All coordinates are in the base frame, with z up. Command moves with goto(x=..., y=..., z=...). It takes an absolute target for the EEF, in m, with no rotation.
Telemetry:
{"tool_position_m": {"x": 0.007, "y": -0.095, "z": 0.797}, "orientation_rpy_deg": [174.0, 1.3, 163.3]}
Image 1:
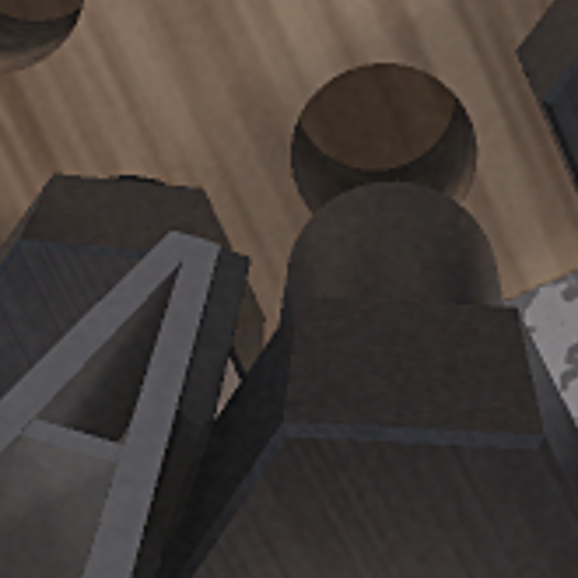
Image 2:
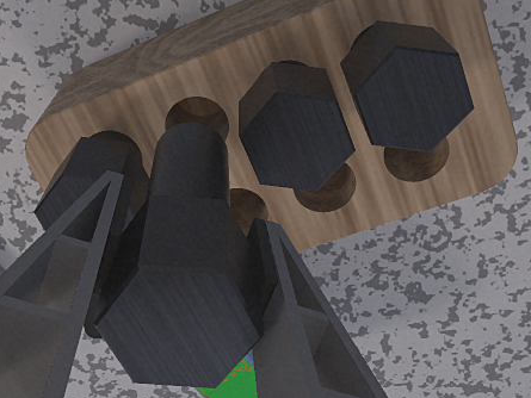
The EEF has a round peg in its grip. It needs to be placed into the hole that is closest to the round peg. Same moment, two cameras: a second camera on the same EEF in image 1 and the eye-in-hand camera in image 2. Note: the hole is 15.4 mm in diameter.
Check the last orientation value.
[174.0, 1.3, 163.3]
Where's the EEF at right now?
{"x": 0.007, "y": -0.095, "z": 0.797}
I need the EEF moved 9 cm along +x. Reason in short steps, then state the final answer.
Now at {"x": 0.007, "y": -0.095, "z": 0.797}
Move by {"x": 0.090, "y": 0.000, "z": 0.000}
x: 0.007 + 0.090 = 0.097
y: -0.095 + 0.000 = -0.095
z: 0.797 + 0.000 = 0.797
=> goto(x=0.097, y=-0.095, z=0.797)
